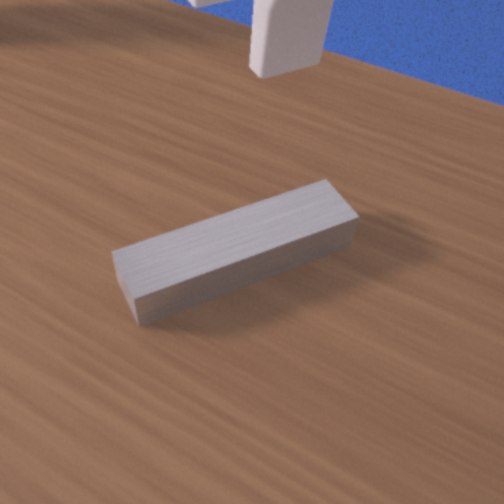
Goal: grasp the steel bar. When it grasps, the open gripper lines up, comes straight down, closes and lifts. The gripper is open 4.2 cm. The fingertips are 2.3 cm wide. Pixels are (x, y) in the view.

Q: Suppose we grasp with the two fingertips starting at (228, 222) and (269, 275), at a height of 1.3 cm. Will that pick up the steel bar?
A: Yes.
